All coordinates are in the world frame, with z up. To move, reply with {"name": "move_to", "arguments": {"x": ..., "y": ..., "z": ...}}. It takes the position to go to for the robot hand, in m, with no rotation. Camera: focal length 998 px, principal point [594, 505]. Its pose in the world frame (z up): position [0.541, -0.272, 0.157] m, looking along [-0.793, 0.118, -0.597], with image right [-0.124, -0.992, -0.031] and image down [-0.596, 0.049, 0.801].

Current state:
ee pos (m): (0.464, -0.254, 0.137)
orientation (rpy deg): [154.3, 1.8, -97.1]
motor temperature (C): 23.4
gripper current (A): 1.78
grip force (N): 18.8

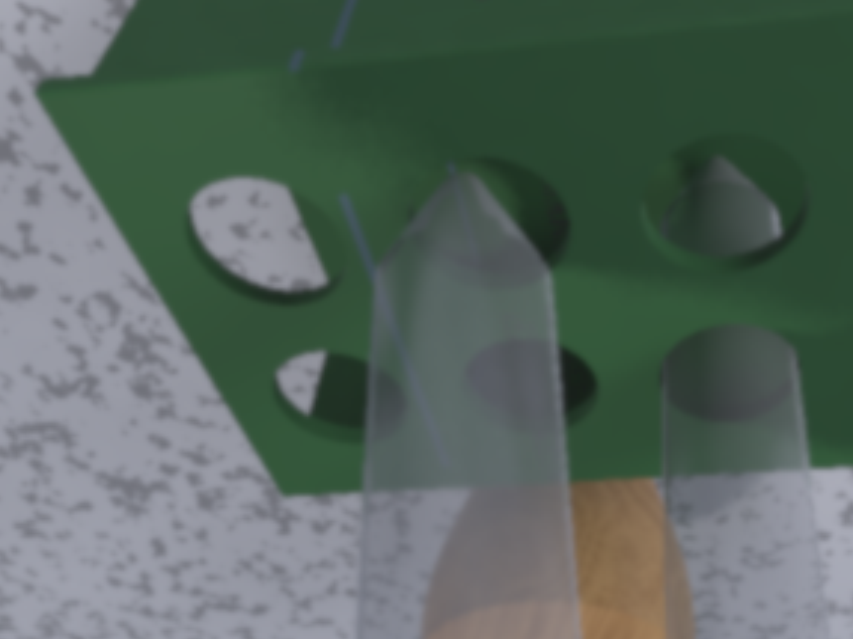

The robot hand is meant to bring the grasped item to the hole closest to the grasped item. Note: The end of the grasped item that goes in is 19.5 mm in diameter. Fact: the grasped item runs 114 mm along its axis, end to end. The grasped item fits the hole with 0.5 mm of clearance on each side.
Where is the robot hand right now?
(0.464, -0.254, 0.137)
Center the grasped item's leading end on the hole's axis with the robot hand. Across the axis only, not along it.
{"name": "move_to", "arguments": {"x": 0.458, "y": -0.256, "z": 0.137}}
